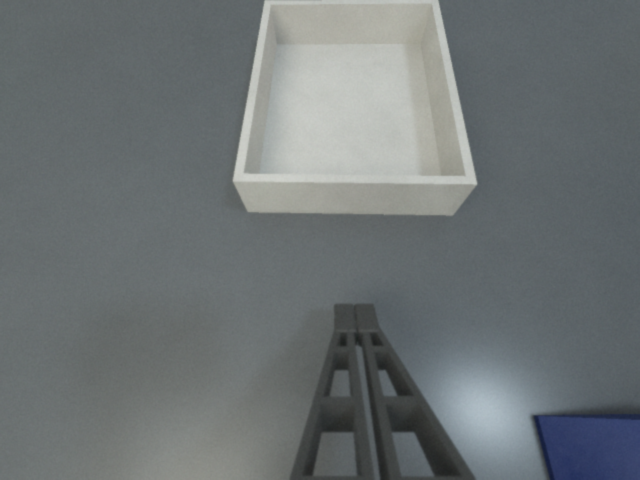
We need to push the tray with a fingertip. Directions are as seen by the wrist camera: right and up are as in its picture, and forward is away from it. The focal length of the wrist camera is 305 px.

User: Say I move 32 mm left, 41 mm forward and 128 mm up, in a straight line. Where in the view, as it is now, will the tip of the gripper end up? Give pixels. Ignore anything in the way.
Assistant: (283, 41)

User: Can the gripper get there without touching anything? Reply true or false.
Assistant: false
